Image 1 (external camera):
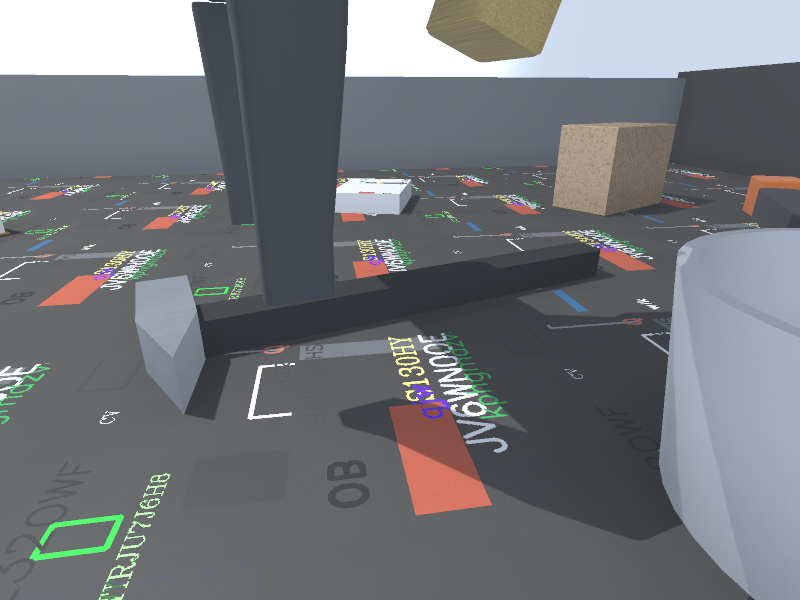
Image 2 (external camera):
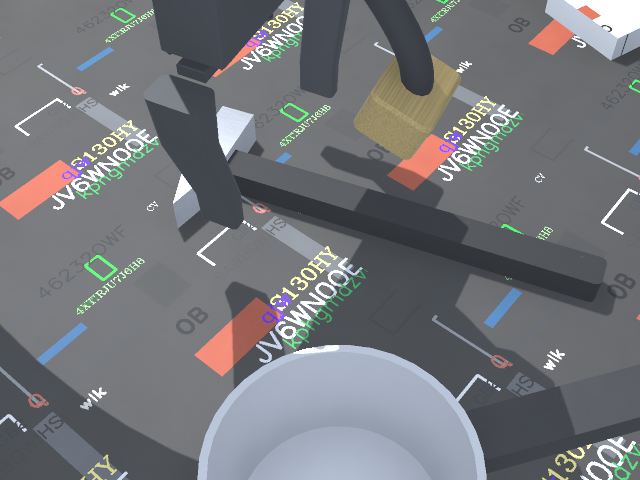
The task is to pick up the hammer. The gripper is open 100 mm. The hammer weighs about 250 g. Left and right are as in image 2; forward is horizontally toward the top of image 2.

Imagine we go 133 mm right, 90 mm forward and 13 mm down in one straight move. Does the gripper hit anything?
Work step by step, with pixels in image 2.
Path of the gripper's tip: [274, 148] to [493, 60]
Height above the table: 38 mm to 25 mm
Nothing is in the way.
Answer: No.
